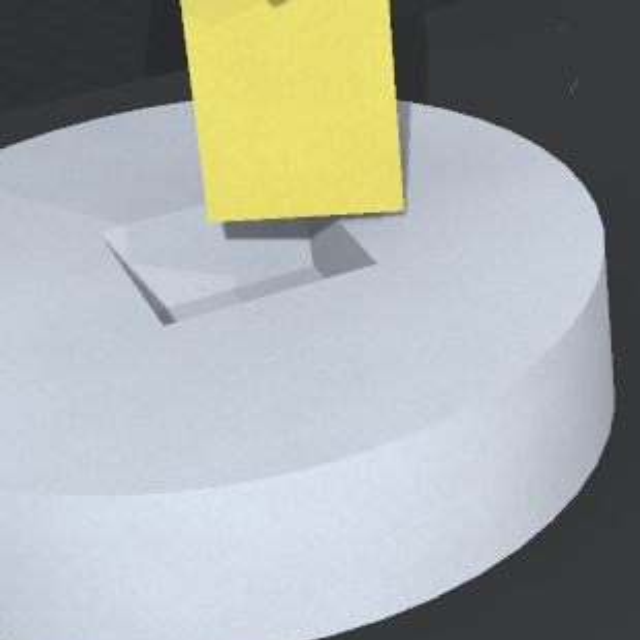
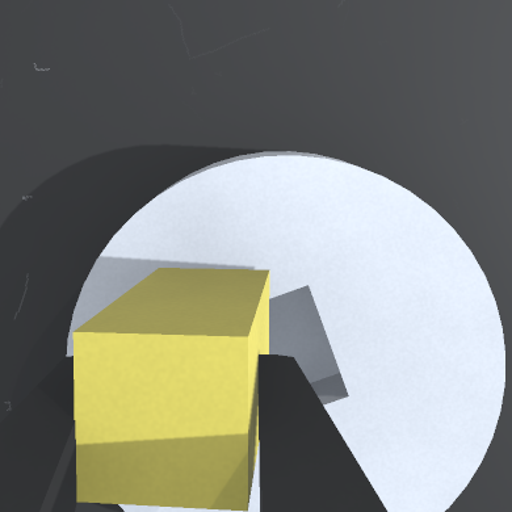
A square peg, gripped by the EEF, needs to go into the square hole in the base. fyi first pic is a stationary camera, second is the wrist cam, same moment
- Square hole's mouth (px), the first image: (235, 247)
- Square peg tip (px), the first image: (306, 181)
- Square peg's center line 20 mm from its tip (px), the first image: (291, 22)
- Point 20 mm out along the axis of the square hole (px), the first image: (206, 92)
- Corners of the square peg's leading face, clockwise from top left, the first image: (216, 153), (396, 143), (404, 210), (208, 222)
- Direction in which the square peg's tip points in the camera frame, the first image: [0.00, 0.86, 0.51]
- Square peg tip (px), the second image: (213, 323)
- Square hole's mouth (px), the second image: (271, 361)
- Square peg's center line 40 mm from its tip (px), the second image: (171, 400)
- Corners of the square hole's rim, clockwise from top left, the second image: (192, 326), (308, 284), (349, 396), (235, 436)
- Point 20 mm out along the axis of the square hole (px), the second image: (275, 404)
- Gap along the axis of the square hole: 1.8 mm
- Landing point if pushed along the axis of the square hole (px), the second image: (214, 321)
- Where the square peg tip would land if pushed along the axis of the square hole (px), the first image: (308, 194)
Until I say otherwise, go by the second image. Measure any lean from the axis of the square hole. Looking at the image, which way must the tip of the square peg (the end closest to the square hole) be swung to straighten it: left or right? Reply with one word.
left
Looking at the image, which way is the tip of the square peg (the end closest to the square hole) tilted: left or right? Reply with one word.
right
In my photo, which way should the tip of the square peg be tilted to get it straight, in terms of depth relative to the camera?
Toward the camera
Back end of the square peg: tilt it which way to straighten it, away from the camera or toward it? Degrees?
Away from the camera, 3°
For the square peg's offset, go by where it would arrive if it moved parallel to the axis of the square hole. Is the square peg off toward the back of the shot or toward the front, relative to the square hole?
Toward the front
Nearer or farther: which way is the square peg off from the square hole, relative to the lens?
Nearer
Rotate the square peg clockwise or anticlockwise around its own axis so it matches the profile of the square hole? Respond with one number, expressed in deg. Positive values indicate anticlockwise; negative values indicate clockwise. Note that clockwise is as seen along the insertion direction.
20
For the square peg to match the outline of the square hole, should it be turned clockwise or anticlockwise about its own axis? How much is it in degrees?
Anticlockwise, 20°
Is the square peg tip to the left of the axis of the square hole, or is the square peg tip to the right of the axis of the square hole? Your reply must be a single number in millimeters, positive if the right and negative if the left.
-12.2
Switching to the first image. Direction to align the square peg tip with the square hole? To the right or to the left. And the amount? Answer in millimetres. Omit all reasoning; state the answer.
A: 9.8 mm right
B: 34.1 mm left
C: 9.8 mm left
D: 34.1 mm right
C
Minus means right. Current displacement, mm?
-9.8 mm
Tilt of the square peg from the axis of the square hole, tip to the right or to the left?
Left
